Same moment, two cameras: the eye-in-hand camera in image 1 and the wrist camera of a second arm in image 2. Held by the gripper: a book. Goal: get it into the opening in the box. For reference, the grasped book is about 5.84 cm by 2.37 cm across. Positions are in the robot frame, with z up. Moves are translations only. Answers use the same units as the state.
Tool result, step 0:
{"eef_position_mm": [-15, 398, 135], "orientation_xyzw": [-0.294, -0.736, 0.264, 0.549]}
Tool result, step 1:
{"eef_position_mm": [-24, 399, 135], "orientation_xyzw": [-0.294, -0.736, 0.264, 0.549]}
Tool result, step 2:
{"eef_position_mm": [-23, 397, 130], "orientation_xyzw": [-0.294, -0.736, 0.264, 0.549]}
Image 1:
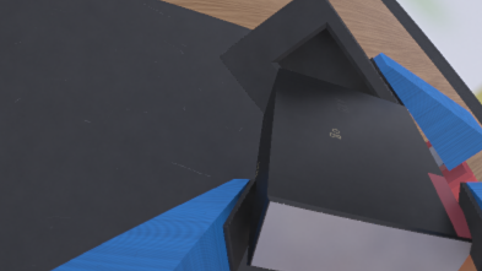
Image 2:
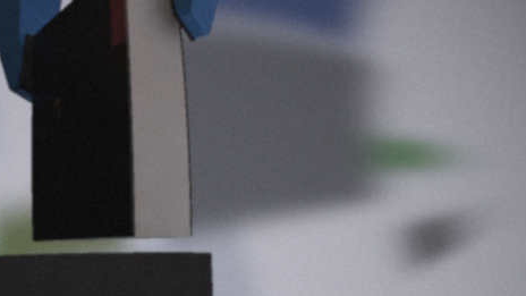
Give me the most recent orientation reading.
[-0.294, -0.736, 0.264, 0.549]
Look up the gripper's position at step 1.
[-24, 399, 135]
